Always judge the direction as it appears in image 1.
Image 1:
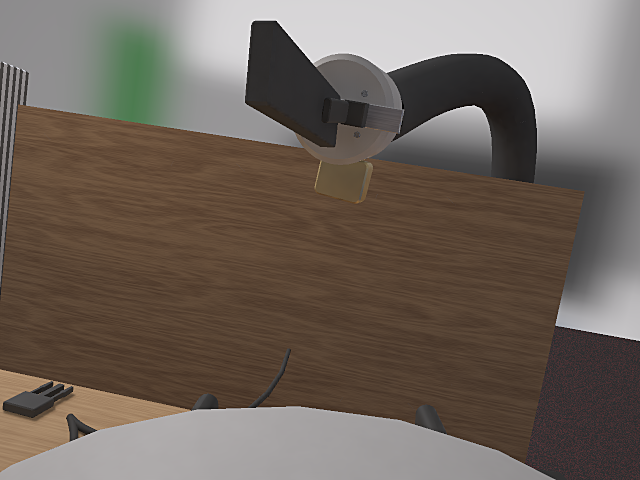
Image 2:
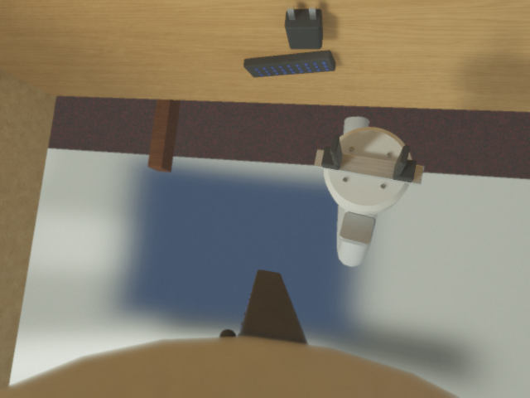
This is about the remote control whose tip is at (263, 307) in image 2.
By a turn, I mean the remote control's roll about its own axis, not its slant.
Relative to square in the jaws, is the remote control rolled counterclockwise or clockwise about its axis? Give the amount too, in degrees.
7 degrees counterclockwise

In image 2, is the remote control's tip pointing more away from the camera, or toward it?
away

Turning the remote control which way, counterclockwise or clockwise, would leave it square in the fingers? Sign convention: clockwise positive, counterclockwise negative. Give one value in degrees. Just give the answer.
+7
